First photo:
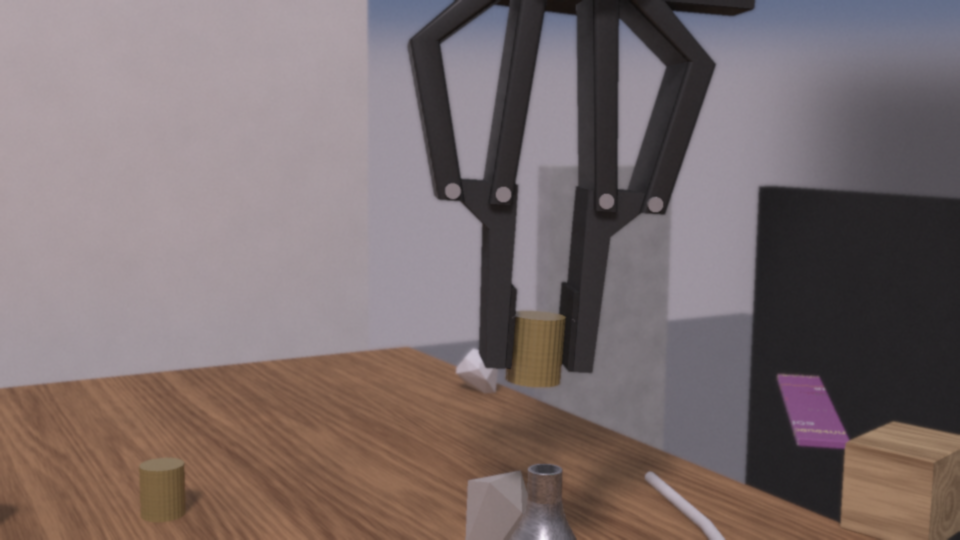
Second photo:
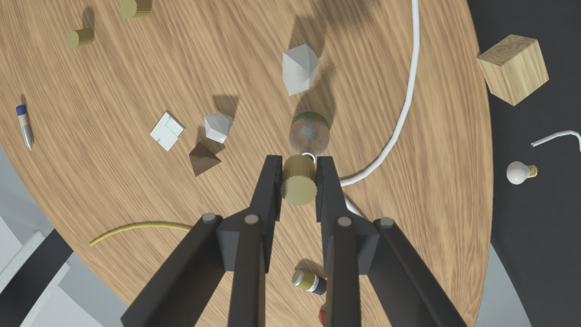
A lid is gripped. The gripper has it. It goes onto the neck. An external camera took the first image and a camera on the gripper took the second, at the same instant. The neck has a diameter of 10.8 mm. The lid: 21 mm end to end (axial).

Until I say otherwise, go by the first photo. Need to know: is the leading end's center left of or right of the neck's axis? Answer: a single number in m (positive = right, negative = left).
-0.0045
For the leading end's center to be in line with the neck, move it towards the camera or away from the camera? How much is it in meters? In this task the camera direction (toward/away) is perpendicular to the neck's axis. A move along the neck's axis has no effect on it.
towards, 0.0081 m
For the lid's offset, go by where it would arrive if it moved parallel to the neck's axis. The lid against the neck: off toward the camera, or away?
away
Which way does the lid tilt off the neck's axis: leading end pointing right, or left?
left
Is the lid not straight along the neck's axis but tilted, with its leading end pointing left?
yes
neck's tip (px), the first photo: (545, 468)
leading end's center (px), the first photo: (532, 380)
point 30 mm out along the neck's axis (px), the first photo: (547, 374)
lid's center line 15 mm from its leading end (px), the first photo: (536, 334)
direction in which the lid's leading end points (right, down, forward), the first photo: [-0.07, 0.99, 0.12]
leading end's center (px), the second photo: (299, 168)
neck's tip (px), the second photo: (306, 160)
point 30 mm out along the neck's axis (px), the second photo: (304, 186)
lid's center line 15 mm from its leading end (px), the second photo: (298, 184)
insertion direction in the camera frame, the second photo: [0.10, -0.49, 0.87]
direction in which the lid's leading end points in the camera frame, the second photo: [0.04, -0.49, 0.87]
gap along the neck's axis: 0.0260 m
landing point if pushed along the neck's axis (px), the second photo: (302, 147)
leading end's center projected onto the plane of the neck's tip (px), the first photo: (531, 460)
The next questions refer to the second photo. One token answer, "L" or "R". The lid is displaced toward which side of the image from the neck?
L
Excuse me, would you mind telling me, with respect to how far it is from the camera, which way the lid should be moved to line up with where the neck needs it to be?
Farther from the camera
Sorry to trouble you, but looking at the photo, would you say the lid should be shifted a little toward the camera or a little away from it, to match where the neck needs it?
away
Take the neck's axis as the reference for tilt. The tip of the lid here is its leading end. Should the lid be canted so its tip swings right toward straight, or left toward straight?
Right
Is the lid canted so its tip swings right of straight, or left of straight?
Left
